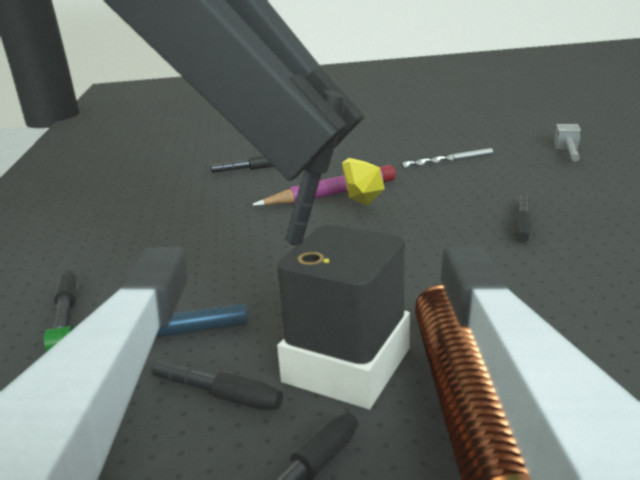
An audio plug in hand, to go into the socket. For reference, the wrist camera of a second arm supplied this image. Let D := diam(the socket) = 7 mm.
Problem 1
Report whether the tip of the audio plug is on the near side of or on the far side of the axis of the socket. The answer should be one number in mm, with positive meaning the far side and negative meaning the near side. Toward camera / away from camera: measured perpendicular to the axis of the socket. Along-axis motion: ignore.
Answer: 3.0
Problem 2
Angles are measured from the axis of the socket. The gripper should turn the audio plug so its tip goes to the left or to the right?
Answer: So the tip goes to the right.
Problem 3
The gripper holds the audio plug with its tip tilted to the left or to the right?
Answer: The tip is tilted to the left.
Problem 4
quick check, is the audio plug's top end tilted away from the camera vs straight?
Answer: no
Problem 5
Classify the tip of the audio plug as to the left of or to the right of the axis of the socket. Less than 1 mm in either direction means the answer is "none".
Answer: left
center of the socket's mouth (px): (310, 258)
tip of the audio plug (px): (293, 242)
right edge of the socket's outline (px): (320, 257)
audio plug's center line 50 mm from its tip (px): (329, 110)
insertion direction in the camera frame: [0.06, 0.90, 0.42]
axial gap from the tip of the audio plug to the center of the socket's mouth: 5.4 mm
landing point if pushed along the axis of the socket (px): (294, 255)
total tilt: 18 degrees
